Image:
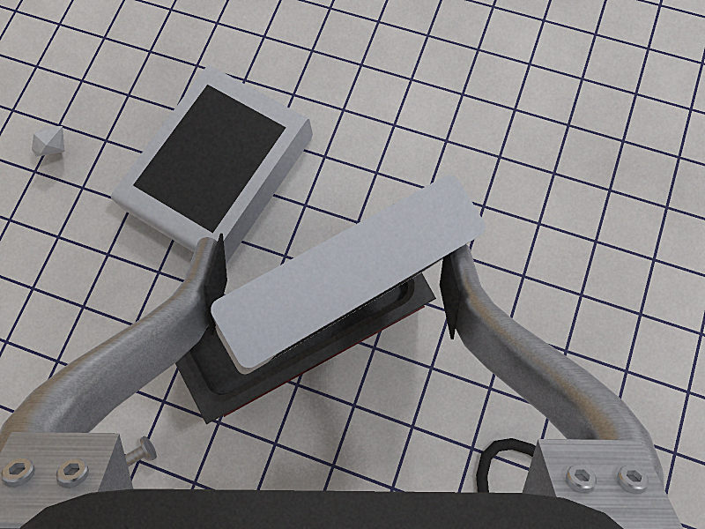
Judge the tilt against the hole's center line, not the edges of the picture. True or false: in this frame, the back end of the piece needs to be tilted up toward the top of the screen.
False
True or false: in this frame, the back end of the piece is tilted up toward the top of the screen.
True
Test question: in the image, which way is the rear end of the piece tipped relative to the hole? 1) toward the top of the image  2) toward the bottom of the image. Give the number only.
1
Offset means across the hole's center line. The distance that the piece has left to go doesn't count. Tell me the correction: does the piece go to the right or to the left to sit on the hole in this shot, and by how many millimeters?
To the left, 8.3 millimeters
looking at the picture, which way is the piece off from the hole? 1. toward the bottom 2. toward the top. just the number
2
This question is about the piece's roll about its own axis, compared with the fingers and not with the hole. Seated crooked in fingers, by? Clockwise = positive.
-32°
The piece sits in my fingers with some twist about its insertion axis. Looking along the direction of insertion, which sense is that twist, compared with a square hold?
Counterclockwise
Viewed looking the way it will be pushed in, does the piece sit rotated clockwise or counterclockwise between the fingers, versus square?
counterclockwise
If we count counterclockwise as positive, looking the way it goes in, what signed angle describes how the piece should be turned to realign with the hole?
-2°
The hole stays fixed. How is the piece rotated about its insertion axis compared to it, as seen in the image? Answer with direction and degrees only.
counterclockwise 2 degrees
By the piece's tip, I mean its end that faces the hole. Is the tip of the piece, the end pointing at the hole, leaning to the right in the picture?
No
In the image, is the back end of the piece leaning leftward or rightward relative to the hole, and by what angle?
Rightward, 8°
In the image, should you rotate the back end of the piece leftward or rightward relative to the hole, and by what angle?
Leftward, 8°
